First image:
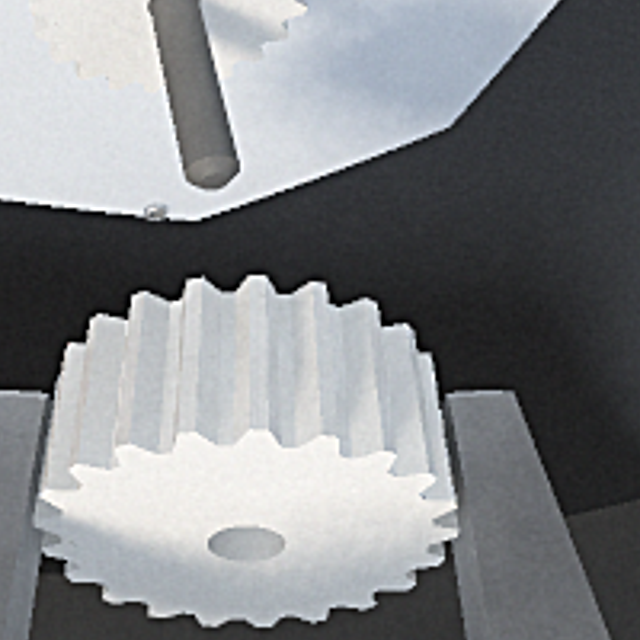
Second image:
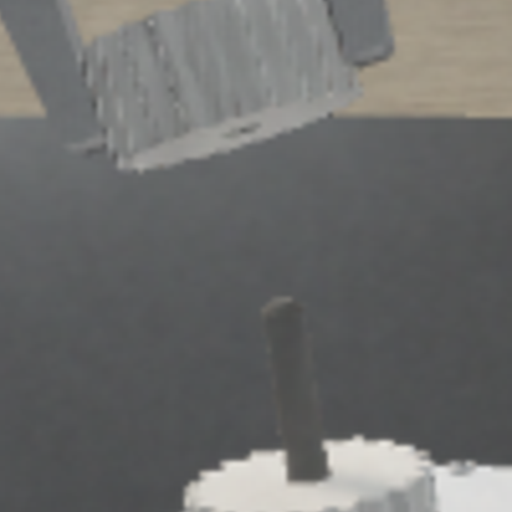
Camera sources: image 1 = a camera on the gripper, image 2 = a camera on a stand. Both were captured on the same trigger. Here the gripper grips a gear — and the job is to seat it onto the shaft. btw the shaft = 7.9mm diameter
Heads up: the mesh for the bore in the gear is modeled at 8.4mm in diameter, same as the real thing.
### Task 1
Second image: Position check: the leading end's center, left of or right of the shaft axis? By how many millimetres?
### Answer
3 mm left
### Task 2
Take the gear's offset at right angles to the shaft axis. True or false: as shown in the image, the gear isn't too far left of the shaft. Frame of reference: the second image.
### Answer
False
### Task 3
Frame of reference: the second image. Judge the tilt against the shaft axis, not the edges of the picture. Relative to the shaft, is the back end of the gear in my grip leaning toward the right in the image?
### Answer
No
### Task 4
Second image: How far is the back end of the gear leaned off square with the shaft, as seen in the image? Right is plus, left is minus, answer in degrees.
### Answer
-9.9°
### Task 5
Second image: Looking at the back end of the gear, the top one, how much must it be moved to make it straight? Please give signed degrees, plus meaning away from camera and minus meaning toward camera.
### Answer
-17.8°
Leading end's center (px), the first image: [246, 399]
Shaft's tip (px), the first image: [215, 182]
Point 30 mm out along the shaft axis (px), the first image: [262, 377]
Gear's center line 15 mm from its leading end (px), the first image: [246, 499]
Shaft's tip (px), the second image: [281, 300]
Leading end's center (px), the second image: [240, 131]
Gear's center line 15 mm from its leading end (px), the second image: [213, 51]
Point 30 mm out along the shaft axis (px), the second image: [256, 140]
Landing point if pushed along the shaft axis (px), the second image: [267, 304]
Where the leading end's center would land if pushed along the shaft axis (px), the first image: [197, 189]
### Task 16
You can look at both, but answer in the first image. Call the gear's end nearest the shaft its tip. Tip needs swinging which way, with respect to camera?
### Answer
Toward the camera.
